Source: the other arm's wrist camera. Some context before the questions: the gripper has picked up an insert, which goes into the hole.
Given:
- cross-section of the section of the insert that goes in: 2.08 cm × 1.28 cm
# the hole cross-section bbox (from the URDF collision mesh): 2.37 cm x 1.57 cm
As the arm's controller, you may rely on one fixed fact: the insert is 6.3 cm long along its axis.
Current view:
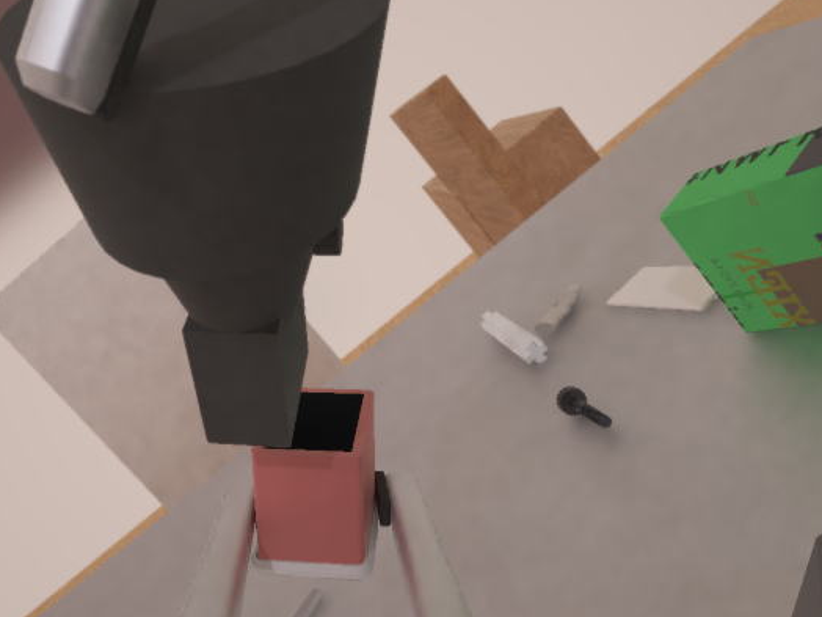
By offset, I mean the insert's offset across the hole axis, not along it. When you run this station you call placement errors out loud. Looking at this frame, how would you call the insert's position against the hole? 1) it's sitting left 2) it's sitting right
1
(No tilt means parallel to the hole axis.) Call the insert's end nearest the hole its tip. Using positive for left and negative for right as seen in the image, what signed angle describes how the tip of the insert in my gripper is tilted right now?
-3°
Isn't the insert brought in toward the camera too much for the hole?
Yes
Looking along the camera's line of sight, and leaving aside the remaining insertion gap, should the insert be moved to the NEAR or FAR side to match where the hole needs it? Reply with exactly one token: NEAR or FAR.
FAR
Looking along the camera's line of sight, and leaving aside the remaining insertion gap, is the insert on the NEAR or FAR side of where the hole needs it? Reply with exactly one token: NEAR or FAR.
NEAR
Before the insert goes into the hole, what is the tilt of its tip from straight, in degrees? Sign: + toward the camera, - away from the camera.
-21°
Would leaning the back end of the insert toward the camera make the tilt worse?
Yes
